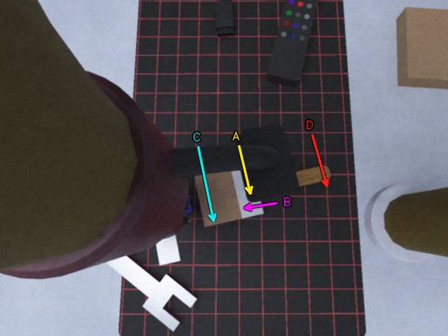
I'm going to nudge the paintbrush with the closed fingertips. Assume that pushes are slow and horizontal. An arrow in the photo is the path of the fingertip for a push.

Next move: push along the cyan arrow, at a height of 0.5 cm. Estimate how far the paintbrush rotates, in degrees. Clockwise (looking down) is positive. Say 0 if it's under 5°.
-38
